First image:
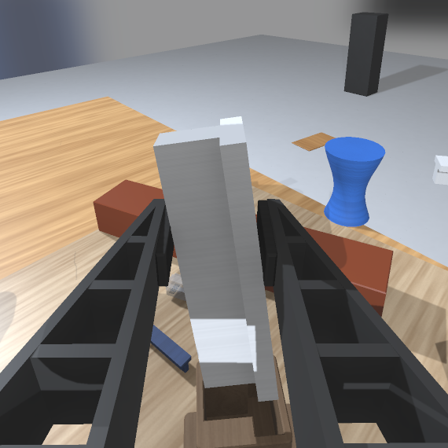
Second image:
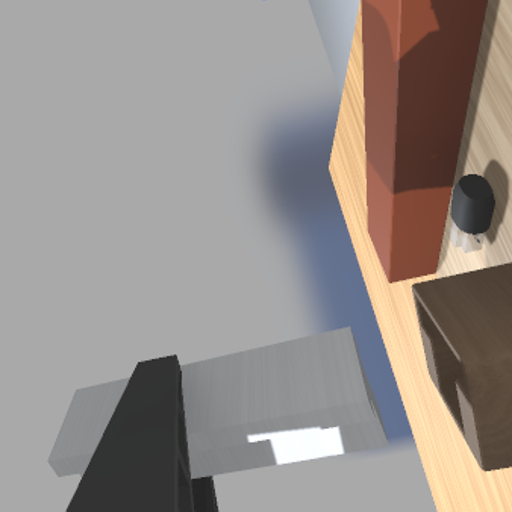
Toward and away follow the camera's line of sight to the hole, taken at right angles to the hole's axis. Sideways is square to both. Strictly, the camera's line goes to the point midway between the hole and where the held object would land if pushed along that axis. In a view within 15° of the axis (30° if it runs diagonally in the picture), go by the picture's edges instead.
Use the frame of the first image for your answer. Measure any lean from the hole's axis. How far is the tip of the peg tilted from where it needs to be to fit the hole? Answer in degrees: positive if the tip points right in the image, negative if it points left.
+6°

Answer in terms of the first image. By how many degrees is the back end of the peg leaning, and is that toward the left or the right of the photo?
6°, toward the left.

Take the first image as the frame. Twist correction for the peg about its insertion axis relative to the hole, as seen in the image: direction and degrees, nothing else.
counterclockwise 3°

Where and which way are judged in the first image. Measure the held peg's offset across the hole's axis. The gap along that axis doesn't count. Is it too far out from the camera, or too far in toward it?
Too far in toward the camera, 2.5 mm.

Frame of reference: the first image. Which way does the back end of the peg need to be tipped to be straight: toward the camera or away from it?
The back end needs to be tipped toward the camera.
